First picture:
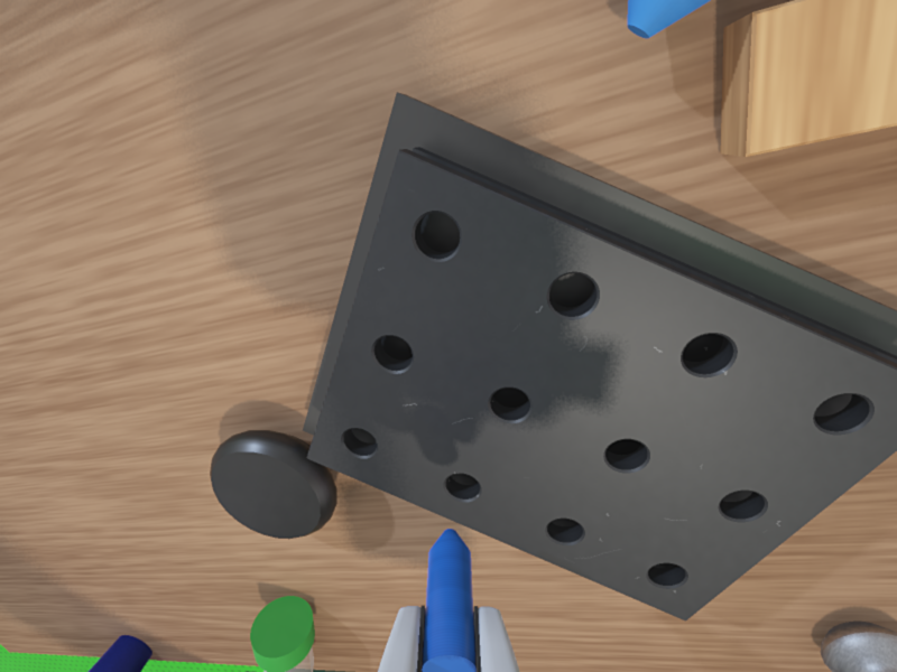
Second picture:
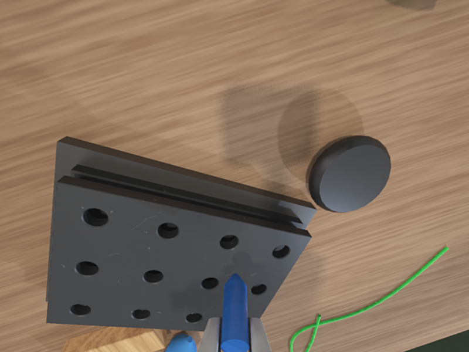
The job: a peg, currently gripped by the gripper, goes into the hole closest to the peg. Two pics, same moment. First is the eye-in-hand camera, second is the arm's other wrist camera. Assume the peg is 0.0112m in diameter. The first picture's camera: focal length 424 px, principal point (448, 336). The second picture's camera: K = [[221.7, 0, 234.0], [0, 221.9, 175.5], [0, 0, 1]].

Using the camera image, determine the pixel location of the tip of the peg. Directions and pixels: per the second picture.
(235, 275)
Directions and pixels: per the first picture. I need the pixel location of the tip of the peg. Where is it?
(450, 533)
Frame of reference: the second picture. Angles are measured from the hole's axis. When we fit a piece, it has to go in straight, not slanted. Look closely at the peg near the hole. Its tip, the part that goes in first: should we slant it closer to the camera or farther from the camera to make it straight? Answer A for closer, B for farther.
A
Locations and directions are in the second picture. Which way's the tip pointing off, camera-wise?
Away from the camera.
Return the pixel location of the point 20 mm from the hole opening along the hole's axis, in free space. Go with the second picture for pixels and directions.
(234, 269)
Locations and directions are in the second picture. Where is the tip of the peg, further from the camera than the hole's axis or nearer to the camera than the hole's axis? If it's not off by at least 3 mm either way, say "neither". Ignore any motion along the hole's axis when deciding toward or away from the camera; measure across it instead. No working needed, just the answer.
Further
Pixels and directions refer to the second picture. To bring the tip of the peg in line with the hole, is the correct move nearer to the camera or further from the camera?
Nearer
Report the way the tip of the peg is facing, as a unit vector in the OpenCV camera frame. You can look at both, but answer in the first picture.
[0.01, -0.44, 0.90]
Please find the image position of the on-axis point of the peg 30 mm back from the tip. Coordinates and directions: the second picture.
(234, 338)
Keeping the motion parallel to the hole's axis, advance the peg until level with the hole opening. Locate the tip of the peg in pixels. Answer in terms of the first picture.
(461, 479)
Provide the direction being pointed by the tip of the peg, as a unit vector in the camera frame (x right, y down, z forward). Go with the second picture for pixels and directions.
[0.01, -0.44, 0.90]
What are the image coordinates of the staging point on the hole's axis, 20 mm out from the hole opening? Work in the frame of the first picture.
(451, 540)
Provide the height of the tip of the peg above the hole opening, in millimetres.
20.8 mm
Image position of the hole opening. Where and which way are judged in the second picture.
(229, 242)
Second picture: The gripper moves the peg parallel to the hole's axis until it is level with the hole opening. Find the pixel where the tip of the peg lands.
(229, 247)
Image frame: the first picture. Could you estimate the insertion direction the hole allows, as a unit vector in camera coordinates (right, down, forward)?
[0.18, -0.43, 0.89]
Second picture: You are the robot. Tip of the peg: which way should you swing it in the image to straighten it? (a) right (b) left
b
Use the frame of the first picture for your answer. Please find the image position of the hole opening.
(462, 487)
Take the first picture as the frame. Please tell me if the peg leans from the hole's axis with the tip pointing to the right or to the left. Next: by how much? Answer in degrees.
Left, 9.7 degrees
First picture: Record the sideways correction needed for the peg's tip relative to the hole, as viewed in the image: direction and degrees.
Right, 9.7°
